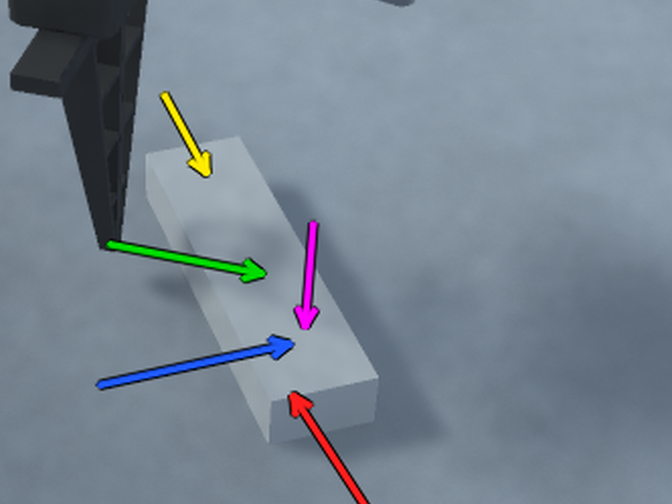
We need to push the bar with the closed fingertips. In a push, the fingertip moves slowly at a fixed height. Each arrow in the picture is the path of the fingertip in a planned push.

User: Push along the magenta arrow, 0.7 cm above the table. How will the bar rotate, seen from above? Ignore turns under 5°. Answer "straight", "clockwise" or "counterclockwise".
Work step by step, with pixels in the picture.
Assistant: The push goes from [313, 224] to [305, 325].
In the picture, it goes mostly down.
The center of mass is at [252, 279].
The push's line passes right of the center of mass.
Pushing down, right of the center of mass, turns it clockwise.
Answer: clockwise
